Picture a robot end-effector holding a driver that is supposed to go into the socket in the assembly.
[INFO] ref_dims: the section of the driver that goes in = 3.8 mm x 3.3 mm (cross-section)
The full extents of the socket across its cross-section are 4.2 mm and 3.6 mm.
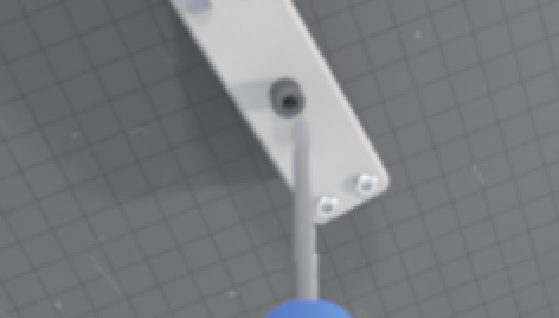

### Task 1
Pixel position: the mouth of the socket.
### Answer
[289, 103]
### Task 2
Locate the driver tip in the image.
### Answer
[300, 125]
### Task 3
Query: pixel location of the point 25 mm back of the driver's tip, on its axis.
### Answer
[303, 197]
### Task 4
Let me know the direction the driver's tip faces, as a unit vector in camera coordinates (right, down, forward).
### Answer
[-0.01, -0.50, 0.86]
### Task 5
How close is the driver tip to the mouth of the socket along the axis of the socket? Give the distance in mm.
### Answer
7 mm
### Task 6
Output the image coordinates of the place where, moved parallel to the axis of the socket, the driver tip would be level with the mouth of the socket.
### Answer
[295, 111]
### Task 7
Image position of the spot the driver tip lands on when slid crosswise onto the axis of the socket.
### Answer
[295, 117]
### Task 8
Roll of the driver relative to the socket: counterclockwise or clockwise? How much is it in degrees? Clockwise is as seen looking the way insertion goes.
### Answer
Unclear from this view: somewhere between 12.0 deg clockwise and 25.0 deg counterclockwise. A closer look or another angle would help.
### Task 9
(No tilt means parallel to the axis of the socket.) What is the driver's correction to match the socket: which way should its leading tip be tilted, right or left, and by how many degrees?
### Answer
Left, 11.6 degrees
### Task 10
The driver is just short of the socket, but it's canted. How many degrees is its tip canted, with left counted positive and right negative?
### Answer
-11.6°
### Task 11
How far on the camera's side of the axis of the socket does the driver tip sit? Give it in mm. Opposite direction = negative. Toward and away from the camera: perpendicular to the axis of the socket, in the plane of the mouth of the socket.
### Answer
-2
